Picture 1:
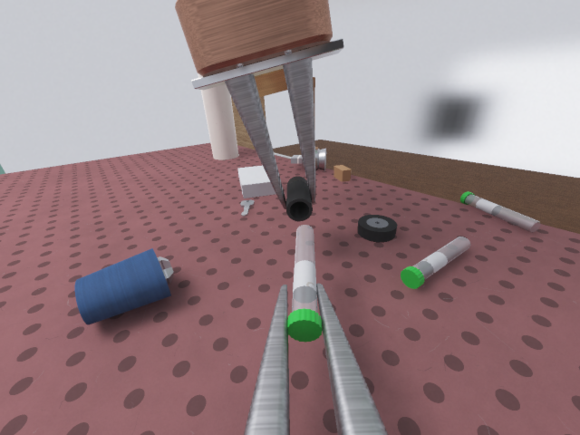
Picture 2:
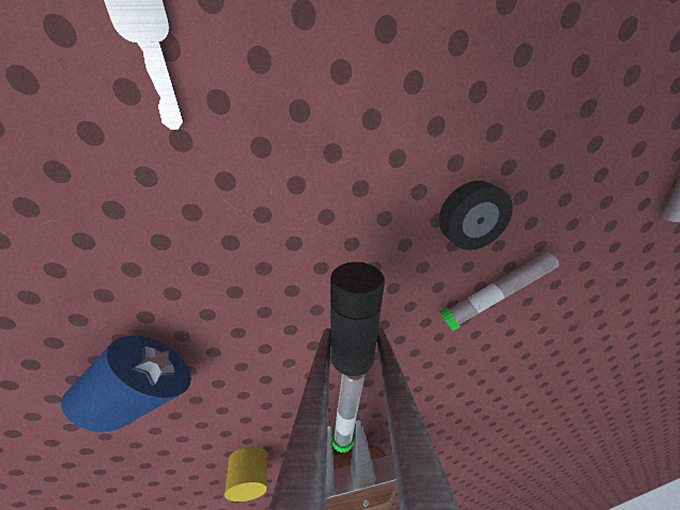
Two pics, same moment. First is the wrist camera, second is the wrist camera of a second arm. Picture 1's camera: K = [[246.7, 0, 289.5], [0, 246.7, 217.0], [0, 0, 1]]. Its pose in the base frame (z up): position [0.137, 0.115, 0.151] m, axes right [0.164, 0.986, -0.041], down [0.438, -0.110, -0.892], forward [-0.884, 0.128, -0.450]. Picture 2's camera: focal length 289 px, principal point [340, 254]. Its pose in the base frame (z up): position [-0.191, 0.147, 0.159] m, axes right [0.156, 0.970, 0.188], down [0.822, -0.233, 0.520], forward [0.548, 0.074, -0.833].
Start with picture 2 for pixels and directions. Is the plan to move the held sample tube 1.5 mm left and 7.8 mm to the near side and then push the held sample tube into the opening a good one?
No. Tilt the held sample tube's back end 3° right, pivoting on its leading end. Then make that move, and slide it straight in.
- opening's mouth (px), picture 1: [299, 210]
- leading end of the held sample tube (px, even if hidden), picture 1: [305, 231]
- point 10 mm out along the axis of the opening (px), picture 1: [299, 215]
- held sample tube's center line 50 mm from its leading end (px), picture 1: [304, 273]
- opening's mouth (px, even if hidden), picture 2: [352, 357]
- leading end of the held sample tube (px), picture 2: [354, 370]
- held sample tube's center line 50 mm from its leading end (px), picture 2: [347, 412]
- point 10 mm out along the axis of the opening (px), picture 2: [351, 368]
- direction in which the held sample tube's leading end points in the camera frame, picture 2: [0.07, -0.82, -0.56]
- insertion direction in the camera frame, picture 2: [0.02, -0.82, -0.57]
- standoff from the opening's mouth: 23.6 mm
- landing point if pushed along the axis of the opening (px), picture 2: [355, 345]
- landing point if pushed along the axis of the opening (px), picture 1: [303, 217]
